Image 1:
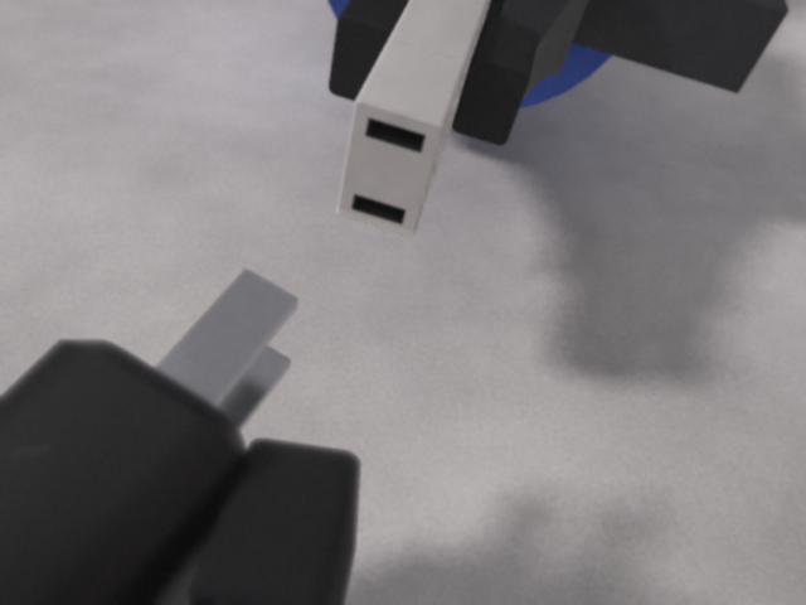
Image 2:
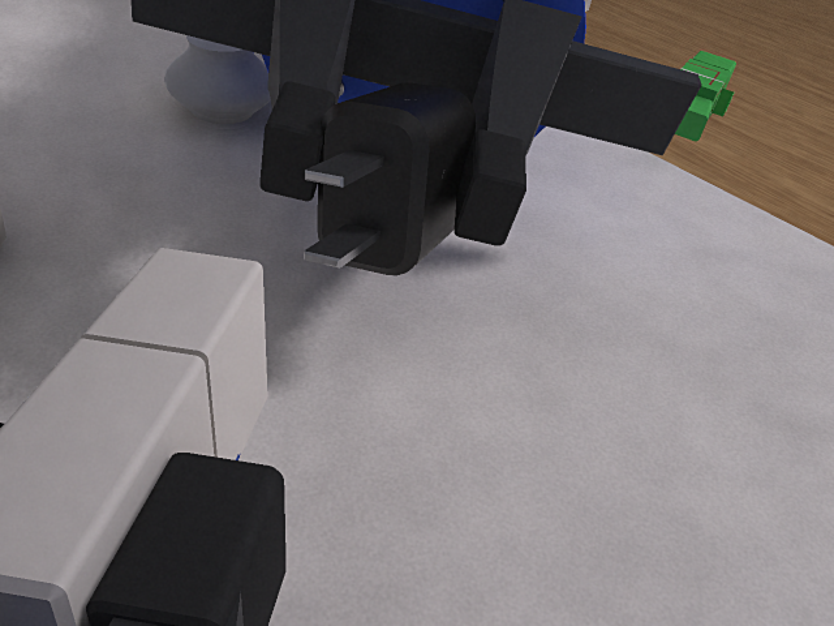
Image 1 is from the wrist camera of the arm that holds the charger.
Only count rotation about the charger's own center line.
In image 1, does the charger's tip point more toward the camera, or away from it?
away
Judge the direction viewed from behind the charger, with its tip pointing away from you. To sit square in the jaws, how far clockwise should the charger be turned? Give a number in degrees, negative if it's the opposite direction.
-10
